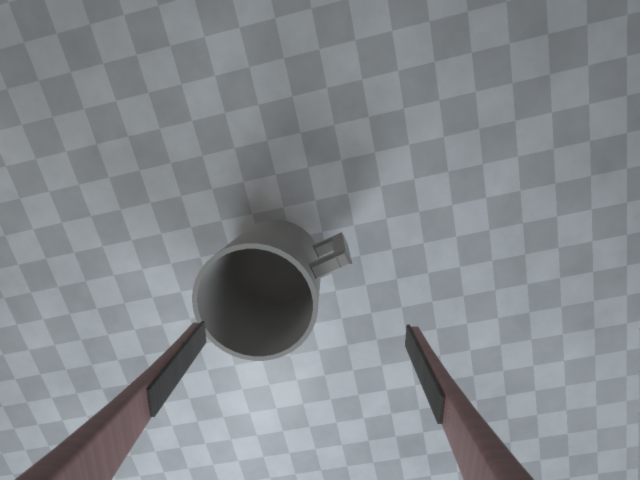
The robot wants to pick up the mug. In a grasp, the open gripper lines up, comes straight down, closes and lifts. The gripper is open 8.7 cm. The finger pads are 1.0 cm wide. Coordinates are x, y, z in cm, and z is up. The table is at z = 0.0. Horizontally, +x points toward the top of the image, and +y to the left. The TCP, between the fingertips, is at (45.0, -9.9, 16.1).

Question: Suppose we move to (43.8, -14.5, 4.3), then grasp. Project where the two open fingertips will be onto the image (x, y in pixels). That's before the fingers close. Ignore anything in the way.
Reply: (318, 270) and (426, 272)

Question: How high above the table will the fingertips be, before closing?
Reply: 4.3 cm

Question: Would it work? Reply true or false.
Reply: false
